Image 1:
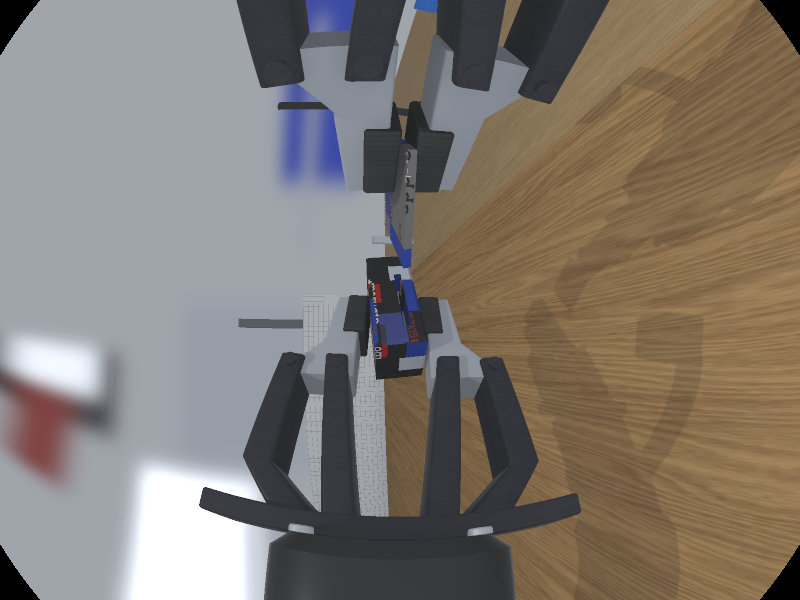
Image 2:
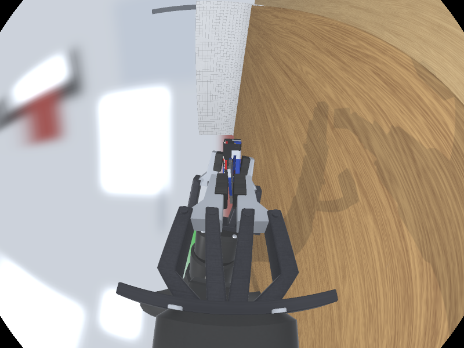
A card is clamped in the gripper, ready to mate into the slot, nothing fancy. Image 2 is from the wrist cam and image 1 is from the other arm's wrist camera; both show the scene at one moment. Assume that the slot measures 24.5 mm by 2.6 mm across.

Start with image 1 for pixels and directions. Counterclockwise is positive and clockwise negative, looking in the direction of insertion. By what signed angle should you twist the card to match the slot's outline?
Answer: -6.0°
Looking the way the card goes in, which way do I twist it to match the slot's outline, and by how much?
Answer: Clockwise, 6.0°
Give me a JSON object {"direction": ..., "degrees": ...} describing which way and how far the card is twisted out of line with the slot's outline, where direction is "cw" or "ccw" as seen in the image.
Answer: {"direction": "ccw", "degrees": 6.0}
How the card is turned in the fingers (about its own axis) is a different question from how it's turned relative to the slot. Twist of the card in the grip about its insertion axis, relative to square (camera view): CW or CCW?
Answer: CCW
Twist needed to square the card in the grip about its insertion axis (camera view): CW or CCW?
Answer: CW
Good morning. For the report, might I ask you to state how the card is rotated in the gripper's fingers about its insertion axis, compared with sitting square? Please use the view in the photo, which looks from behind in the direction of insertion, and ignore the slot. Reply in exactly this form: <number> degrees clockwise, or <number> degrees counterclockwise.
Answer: 5.9 degrees counterclockwise
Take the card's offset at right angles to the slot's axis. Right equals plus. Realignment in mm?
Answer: 2.8 mm
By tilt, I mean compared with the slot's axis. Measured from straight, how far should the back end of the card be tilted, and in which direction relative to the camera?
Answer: 2.3°, toward the camera
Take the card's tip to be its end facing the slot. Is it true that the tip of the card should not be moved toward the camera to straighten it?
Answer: Yes
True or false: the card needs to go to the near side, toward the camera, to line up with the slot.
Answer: True
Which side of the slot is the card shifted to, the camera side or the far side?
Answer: The far side, 2.6 mm.
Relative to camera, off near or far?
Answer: Far
